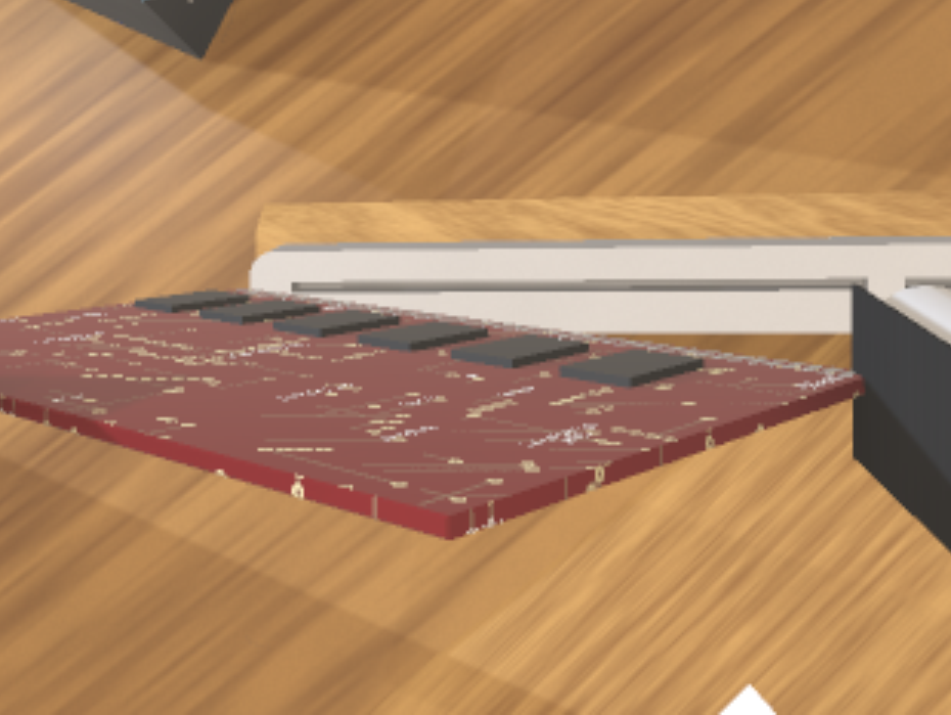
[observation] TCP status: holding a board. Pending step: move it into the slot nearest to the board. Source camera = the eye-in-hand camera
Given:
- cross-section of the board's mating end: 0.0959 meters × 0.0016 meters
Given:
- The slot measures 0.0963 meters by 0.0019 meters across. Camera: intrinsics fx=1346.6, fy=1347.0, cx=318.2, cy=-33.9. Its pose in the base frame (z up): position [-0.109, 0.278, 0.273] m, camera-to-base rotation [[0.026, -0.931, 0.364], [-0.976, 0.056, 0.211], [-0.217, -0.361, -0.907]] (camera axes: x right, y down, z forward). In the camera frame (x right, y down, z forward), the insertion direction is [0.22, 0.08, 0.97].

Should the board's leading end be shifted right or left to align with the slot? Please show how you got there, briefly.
Leading end at [499, 328], slot at [566, 285]
Gap along the axis ≈ 61.9 mm
Pushed straight in, it lands at [529, 263]
Its miss has a component of 36.6 px left
Scale that way ≈ 5.95 px/mm
Offset = 36.6 / 5.95 = 6.2 mm
Answer: right
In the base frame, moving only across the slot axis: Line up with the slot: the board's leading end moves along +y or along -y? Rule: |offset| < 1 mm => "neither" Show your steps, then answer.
Move right ≈ 6.2 mm, along [-0.04, -1.00, -0.01]
Move down in the image ≈ 3.5 mm, along [-0.96, 0.04, -0.28]
y: 6.2 × -1.0 + 3.5 × 0.04 = -6.1 mm
Answer: -y
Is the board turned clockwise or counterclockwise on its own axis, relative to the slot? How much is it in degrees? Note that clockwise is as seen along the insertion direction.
clockwise, 1 degree
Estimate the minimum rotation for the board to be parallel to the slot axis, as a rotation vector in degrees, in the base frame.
[31, -2, 9]
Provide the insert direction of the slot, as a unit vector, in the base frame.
[0.28, 0.00, -0.96]
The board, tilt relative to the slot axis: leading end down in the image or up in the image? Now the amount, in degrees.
down, 1 degree
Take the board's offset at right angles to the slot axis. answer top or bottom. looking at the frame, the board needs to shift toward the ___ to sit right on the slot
bottom
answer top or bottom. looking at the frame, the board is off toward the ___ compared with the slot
top
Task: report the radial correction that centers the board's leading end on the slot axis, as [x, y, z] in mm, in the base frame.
[-3.6, -6.0, -1.1]
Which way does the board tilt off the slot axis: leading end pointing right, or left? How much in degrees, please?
right, 33 degrees
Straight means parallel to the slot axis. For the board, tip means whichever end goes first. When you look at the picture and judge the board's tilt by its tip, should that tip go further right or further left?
The tip should go further left.
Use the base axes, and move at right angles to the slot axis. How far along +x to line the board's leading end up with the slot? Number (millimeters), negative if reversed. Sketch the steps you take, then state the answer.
Move right ≈ 6.2 mm, along [-0.04, -1.00, -0.01]
Move down in the image ≈ 3.5 mm, along [-0.96, 0.04, -0.28]
x: 6.2 × -0.04 + 3.5 × -0.96 = -3.6 mm
Answer: -3.6
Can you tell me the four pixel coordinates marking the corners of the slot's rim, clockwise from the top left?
[302, 281], [853, 278], [854, 290], [303, 292]
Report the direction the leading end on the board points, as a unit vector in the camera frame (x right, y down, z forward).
[0.71, 0.07, 0.70]
